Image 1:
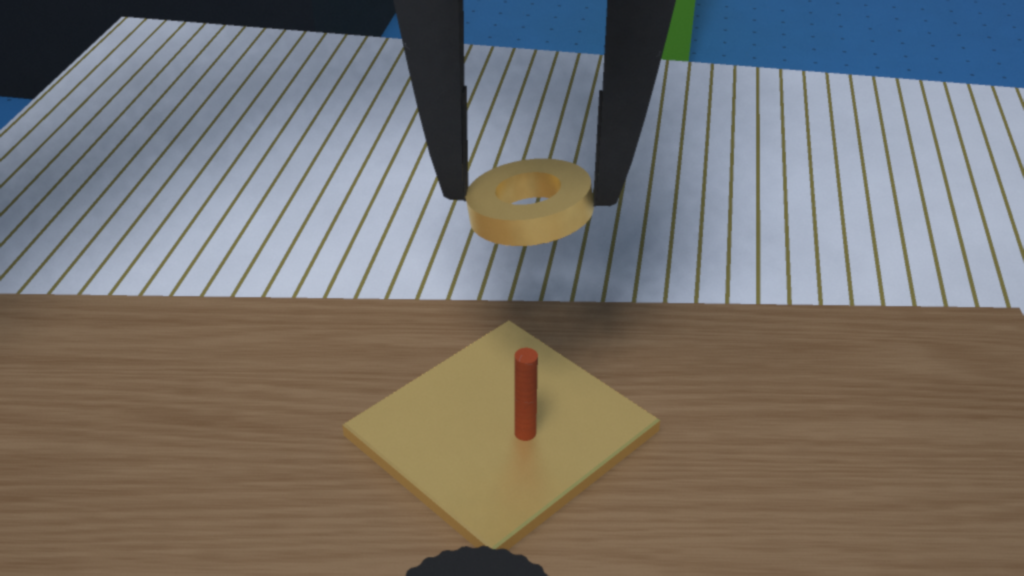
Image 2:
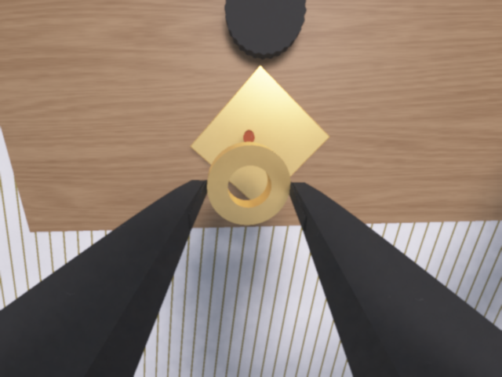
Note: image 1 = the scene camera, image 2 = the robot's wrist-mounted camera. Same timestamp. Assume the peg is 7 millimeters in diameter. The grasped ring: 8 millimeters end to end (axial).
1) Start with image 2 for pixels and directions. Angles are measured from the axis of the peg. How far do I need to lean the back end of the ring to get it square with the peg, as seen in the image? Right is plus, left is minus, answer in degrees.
-8°
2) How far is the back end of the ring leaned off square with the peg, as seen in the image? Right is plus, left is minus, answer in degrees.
8°
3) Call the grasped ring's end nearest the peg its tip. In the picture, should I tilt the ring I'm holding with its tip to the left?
No
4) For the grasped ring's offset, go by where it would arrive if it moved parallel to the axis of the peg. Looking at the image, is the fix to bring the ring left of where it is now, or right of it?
The fix is to bring it right.
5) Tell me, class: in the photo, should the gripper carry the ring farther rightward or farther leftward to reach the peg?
It should carry it farther rightward.
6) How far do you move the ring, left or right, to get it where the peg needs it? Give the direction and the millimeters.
0.6 mm right
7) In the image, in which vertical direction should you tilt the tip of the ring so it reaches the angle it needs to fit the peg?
Down
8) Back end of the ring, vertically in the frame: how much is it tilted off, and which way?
5°, down
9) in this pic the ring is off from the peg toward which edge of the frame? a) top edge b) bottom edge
b
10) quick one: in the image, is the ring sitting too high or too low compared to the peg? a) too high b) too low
b
